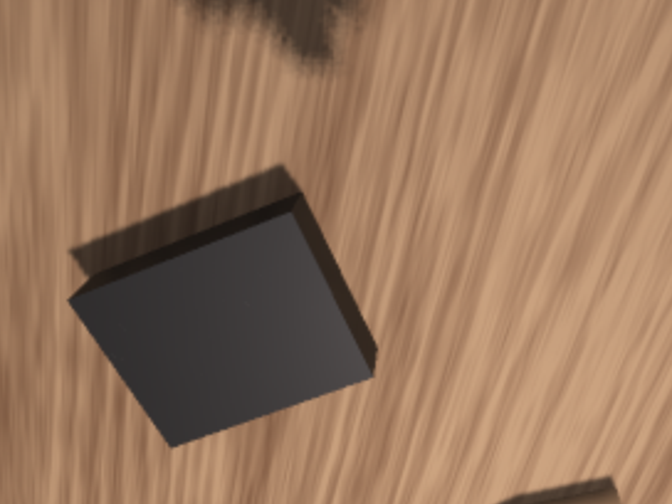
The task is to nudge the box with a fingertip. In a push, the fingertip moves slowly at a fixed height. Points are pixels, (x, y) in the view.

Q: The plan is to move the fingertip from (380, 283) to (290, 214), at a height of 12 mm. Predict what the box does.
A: It slides, and turns counterclockwise by about 20° (seen from above).
